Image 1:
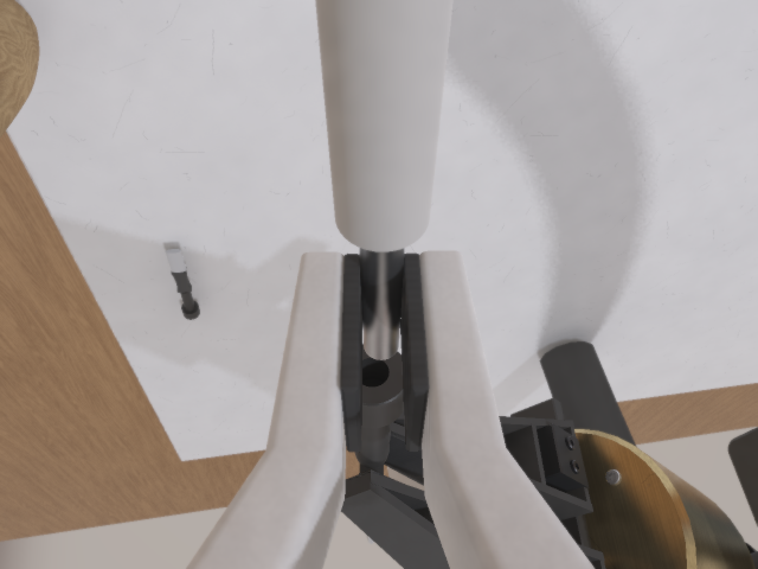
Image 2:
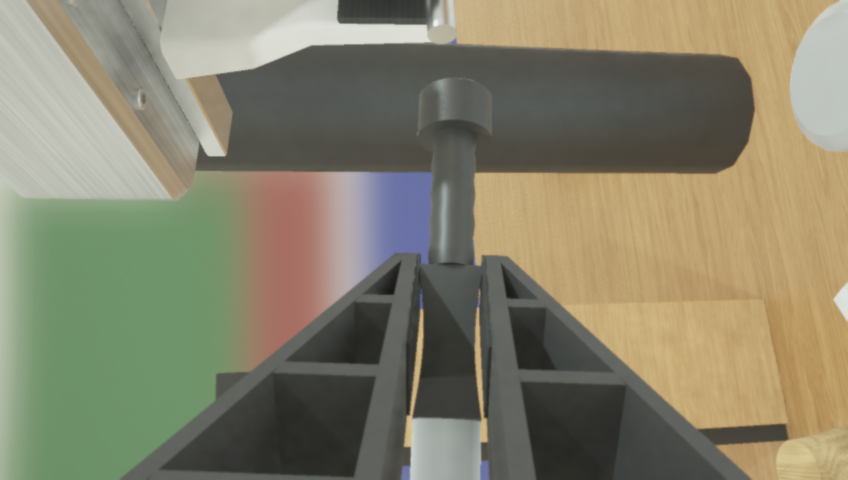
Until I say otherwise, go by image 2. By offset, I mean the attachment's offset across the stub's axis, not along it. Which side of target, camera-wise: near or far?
Far.
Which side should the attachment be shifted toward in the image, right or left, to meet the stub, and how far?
Left, 1.7 mm
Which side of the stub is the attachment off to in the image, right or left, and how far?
Right, 1.7 mm
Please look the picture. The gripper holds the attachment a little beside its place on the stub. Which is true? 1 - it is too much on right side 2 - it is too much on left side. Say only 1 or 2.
1
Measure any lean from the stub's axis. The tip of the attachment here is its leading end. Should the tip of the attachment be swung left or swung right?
It should be swung left.
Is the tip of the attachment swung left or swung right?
It's swung right.
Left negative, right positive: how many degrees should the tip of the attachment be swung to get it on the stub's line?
-5.3°
